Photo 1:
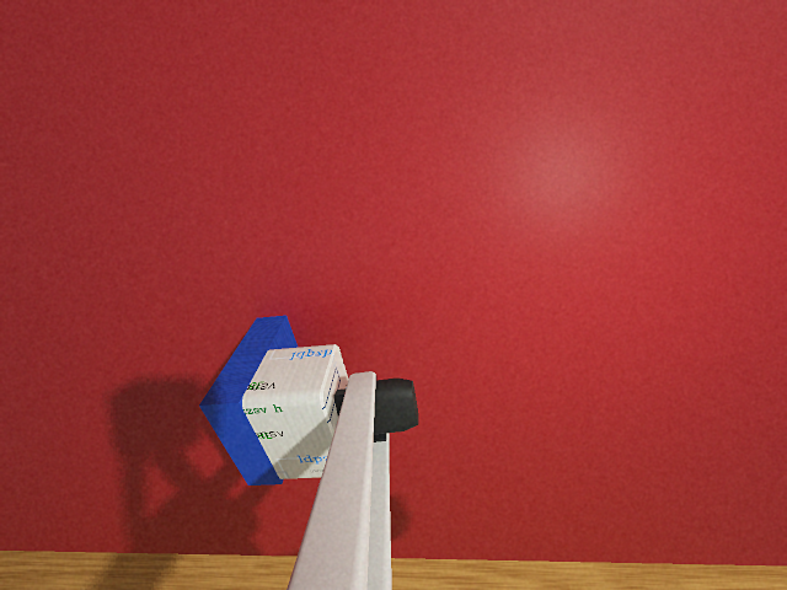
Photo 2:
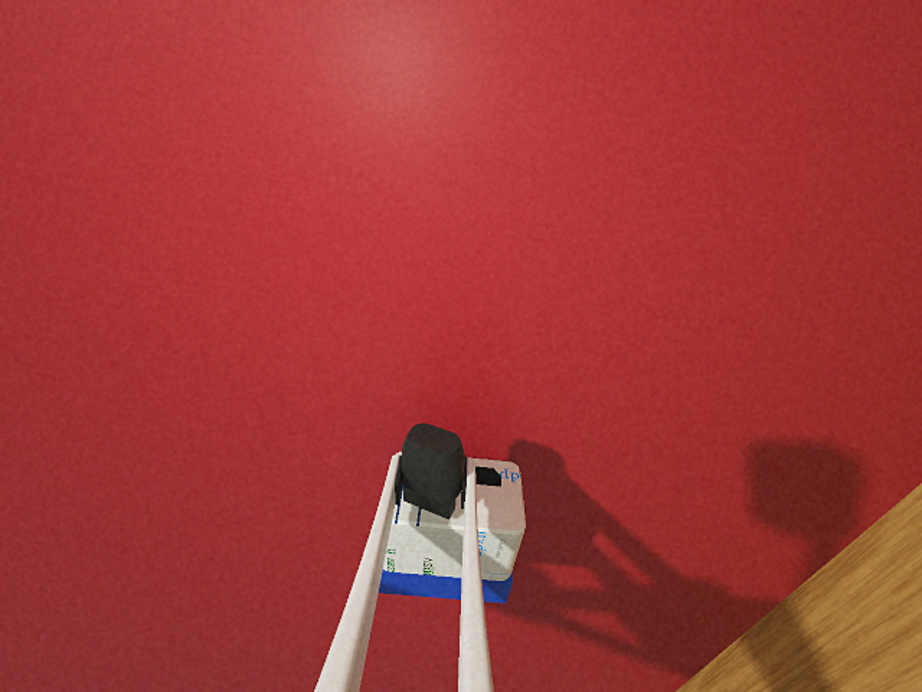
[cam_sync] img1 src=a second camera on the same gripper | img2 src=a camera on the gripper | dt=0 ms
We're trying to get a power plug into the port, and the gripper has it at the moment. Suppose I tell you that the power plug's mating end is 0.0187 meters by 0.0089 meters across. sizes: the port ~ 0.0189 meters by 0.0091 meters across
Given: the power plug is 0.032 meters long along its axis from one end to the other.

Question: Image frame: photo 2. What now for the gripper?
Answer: Tilt the power plug's back end 3° to the right, pivoting on its tip. Twist it 21° anticlockwise, as seen from its back end. Shift the power plug 16.3 mm to the right and 17.0 mm further from the camera. Then slide it straight in.
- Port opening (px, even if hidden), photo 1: (350, 410)
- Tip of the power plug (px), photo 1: (340, 411)
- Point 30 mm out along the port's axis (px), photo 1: (412, 406)
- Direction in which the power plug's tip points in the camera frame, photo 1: [-0.98, 0.15, 0.11]
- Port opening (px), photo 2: (477, 475)
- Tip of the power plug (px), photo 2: (431, 501)
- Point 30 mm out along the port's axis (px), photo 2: (488, 421)
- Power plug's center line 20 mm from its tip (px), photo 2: (432, 463)
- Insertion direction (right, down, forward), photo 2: [-0.12, 0.84, 0.53]
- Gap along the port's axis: 1.9 mm
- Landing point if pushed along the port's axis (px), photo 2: (431, 504)
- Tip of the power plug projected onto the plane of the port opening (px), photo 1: (336, 411)
